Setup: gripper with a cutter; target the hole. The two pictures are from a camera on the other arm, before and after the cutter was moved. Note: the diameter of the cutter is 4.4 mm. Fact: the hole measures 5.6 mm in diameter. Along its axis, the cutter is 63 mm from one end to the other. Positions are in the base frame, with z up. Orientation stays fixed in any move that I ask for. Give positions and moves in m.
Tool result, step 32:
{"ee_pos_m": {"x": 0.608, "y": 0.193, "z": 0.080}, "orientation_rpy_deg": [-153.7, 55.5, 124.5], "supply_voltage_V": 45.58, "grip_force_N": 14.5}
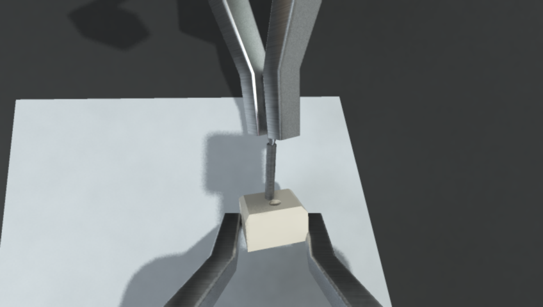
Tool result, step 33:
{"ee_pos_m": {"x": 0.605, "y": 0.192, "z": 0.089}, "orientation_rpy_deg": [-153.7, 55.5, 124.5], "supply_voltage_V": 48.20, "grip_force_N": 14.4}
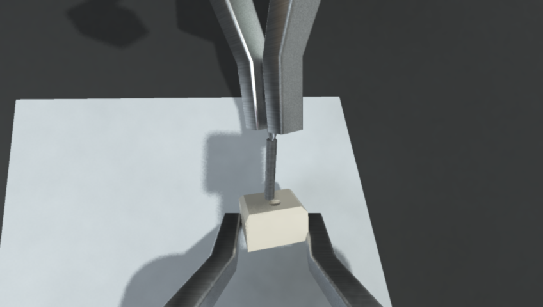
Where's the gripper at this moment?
{"x": 0.605, "y": 0.192, "z": 0.089}
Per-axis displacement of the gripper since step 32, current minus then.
{"x": -0.003, "y": -0.001, "z": 0.009}
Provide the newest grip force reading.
14.4 N
